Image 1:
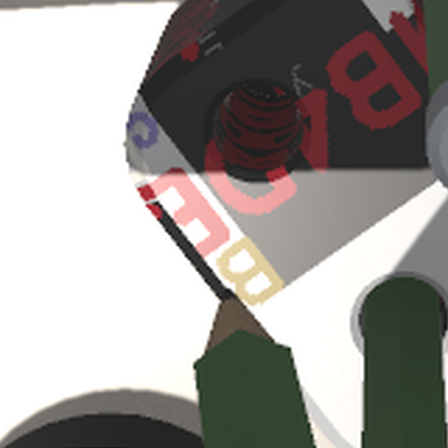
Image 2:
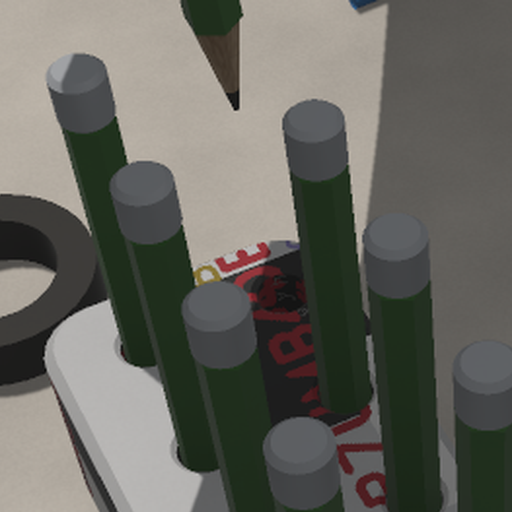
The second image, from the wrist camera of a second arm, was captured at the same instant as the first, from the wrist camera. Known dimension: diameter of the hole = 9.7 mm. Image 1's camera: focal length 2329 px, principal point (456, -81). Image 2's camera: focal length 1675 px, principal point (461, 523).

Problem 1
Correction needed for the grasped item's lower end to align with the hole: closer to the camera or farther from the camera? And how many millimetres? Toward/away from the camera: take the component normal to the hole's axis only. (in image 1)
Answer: 3 mm closer
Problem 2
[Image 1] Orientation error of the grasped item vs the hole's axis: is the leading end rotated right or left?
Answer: left
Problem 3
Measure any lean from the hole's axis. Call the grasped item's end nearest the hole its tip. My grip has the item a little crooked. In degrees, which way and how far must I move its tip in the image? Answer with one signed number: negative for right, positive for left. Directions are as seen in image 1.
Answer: -8°
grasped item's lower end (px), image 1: (228, 293)
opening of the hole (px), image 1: (257, 131)
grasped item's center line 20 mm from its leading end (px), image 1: (244, 379)
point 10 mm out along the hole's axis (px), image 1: (252, 157)
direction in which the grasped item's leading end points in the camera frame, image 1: [-0.16, -0.19, 0.97]
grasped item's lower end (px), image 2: (236, 108)
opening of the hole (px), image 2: (282, 290)
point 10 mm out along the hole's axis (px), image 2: (276, 251)
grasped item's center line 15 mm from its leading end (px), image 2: (220, 42)
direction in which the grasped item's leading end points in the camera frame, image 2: [0.05, 0.46, 0.89]
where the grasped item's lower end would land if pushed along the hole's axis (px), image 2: (266, 287)
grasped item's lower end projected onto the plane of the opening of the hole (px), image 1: (254, 159)
